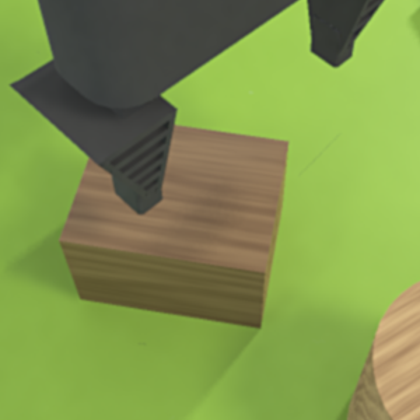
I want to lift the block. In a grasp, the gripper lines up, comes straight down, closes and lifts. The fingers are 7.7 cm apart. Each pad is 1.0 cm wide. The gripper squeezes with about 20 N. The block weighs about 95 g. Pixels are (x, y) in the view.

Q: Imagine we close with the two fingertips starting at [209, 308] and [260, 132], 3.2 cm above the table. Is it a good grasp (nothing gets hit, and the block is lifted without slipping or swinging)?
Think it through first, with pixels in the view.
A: Way in: clear.
The fingers overlap it by 0.9 cm from their tips.
Width at the pads: 5.5 cm
Once gripped, the pads press on it head-on.
Weight: about 95 g
Center of mass: [182, 221], 2.1 cm horizontally from the middle of where it's gripped
The pads can hold that.
Answer: Yes
